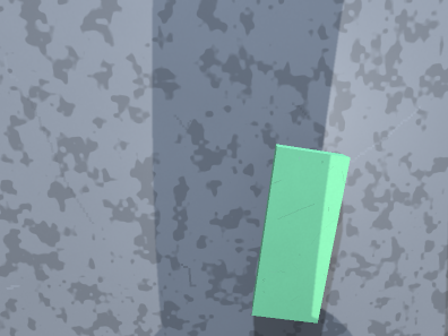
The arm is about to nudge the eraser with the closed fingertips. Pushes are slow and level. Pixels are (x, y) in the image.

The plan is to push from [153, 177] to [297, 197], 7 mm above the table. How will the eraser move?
It slides, and turns clockwise by about 30° (seen from above).
